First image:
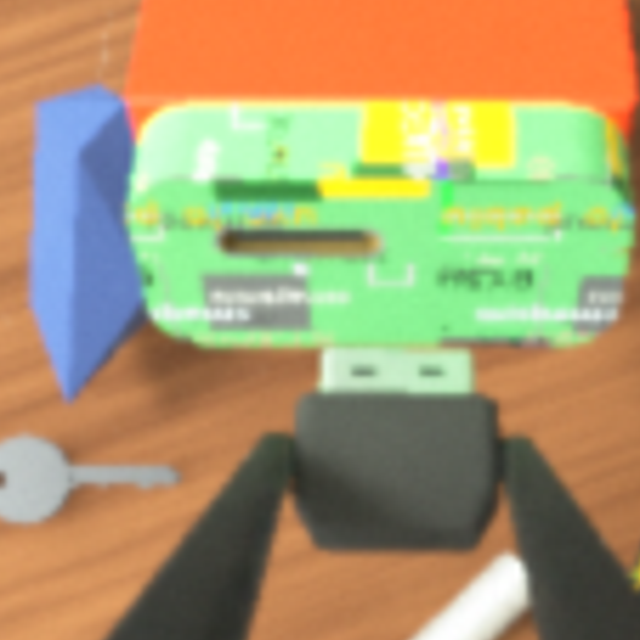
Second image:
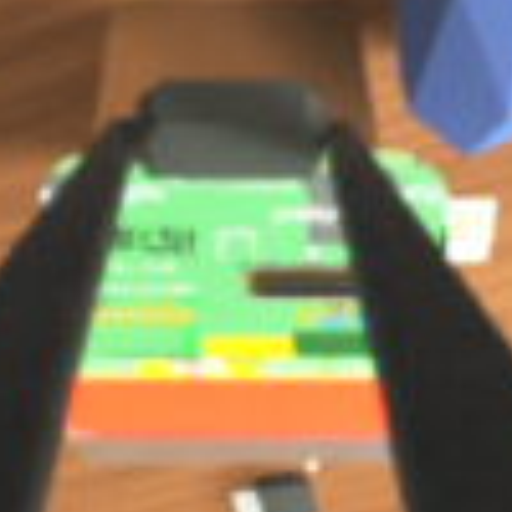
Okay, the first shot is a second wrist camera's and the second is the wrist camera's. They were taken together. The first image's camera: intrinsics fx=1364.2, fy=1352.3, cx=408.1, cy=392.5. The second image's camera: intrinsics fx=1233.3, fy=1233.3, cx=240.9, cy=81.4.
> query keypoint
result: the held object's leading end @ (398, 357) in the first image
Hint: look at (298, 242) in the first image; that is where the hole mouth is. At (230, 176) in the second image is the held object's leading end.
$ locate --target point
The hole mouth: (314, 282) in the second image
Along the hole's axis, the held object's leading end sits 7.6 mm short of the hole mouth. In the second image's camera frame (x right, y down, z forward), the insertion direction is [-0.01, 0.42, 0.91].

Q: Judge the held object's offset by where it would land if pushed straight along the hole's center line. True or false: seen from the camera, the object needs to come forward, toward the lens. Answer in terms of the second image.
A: True
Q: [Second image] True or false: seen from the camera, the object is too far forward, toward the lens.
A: False
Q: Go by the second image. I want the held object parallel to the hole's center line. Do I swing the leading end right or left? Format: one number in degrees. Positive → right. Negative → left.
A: 0
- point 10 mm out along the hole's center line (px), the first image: (294, 299)
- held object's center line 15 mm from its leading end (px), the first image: (397, 446)
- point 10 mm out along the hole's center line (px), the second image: (318, 265)
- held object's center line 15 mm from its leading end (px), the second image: (230, 140)
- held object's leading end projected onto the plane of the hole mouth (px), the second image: (229, 192)
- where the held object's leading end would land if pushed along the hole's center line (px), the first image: (399, 315)
